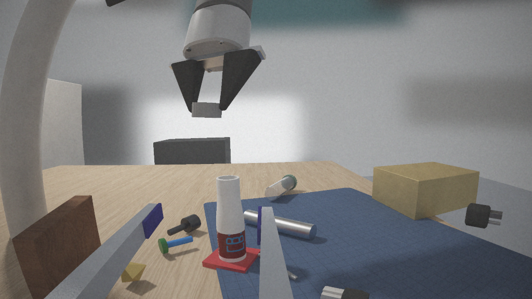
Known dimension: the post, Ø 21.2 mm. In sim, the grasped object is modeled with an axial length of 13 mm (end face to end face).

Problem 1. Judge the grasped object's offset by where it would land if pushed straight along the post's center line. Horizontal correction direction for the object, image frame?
right
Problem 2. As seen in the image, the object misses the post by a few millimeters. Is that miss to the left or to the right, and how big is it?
To the left, 16.8 mm
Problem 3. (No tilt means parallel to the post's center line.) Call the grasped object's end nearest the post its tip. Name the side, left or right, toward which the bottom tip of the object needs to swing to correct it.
right
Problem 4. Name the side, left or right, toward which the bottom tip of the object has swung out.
left
